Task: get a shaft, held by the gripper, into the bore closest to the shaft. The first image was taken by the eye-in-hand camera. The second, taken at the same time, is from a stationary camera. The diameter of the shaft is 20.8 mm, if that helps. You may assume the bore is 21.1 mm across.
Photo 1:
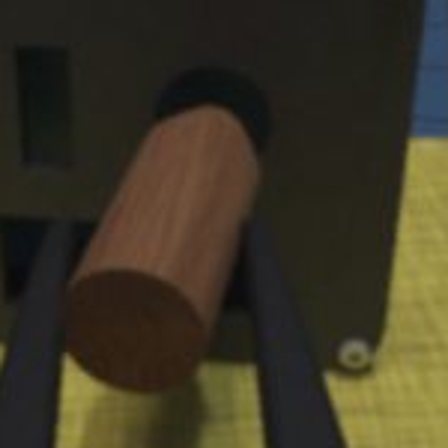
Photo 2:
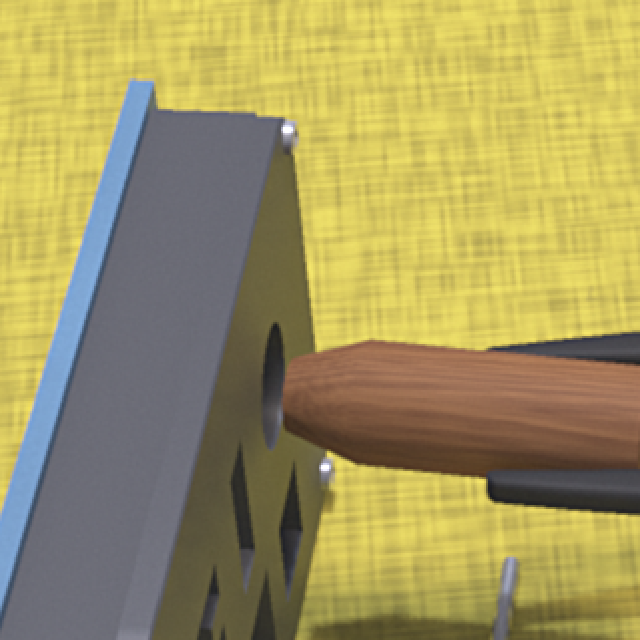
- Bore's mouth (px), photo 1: (213, 121)
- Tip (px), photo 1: (211, 138)
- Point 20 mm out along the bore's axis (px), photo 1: (200, 174)
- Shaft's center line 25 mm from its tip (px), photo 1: (182, 207)
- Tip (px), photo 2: (291, 394)
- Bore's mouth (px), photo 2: (273, 386)
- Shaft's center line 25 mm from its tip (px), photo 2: (440, 410)
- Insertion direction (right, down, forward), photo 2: [-1.00, -0.04, 0.08]
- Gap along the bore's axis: 0.003 m
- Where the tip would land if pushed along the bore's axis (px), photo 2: (274, 394)
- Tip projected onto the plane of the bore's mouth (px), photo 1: (213, 131)
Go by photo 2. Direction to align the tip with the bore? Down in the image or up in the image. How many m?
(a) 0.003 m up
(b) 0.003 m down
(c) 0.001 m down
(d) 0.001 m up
d
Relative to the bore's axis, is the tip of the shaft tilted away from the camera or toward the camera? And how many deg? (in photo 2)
3 degrees away
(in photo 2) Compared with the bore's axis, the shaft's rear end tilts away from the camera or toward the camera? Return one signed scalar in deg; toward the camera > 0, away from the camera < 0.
3
